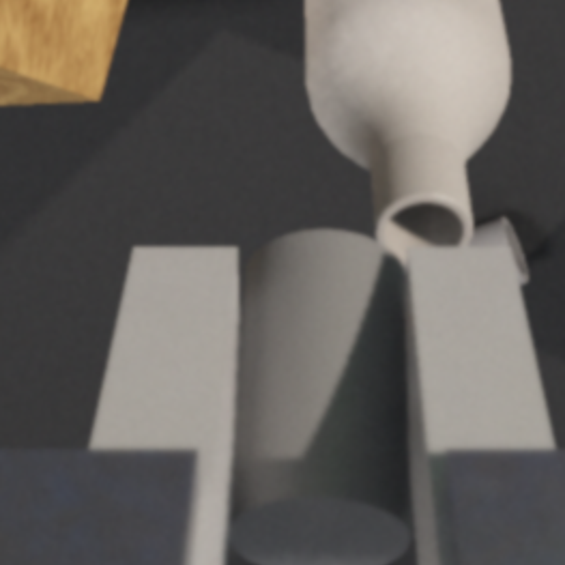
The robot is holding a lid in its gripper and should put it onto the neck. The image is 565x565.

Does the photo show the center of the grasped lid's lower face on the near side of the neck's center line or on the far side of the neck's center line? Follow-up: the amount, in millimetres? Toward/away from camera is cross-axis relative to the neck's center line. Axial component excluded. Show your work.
Leading end at (325, 276), neck at (424, 232)
Gap along the axis ≈ 19.9 mm
Pushed straight on, it lands at (323, 161)
Its miss has a component of 78.2 px to the near side
Scale that way ≈ 6.36 px/mm
Offset = 78.2 / 6.36 = 12.3 mm
=> near side, 12.3 mm
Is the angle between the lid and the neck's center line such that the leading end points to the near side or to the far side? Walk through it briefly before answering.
If it were straight, the lid would be seen about 43° from end-on
It's seen about 55° from end-on
Its back end leans 55 - 43 = 12° to the far side, so its leading end points to the near side
=> near side
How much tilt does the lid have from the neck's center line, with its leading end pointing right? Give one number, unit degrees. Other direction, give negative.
3
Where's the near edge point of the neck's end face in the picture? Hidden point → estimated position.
(422, 195)
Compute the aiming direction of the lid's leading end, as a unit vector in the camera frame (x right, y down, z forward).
[0.02, -0.79, 0.61]
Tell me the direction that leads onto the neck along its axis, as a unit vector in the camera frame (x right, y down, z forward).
[-0.01, -0.65, 0.76]
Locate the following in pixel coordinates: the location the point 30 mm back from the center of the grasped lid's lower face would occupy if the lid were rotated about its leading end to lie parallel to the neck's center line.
(330, 499)
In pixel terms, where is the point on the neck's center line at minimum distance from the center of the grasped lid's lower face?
(436, 349)
